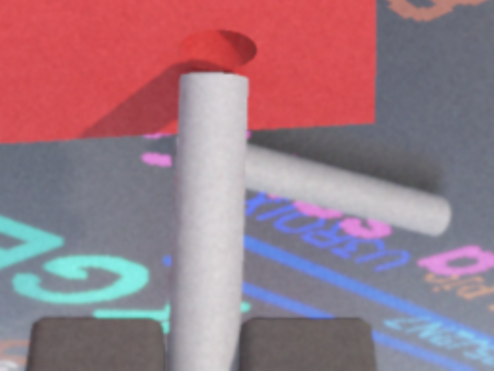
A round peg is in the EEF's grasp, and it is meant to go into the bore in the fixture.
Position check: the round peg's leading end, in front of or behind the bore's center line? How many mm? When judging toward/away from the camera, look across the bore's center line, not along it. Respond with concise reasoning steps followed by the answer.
Tip at x=214, y=78, bore at x=217, y=50
Gap along the axis ≈ 1.2 mm
Pushed straight in, it lands at x=214, y=66
Its miss has a component of 15.5 px away from the viewer
Scale that way ≈ 5.8 px/mm
Offset = 15.5 / 5.8 = 2.7 mm
So: behind, 2.7 mm
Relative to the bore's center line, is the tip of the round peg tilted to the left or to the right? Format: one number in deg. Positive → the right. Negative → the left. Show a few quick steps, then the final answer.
Tip at x=214, y=78
20 mm back along its center line: x=204, y=322
If it were straight, that would be at x=215, y=312
The difference has a component of 11.2 px to the left
At about 12.68 px/mm, that's 11.2 / 12.68 = 0.9 mm
Its back end leans asin(0.9 / 20) = 3° that way, so its tip points to the right
So: 3
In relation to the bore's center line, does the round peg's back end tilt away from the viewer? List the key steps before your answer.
If it were straight, the round peg would be seen about 61° from end-on
It's seen about 82° from end-on
Its back end leans 82 - 61 = 21° away from the viewer, so its tip points toward the viewer
So: yes
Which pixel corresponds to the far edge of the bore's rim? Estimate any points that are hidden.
x=217, y=70
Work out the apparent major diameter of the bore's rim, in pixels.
79 px
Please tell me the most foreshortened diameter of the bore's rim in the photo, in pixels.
41 px
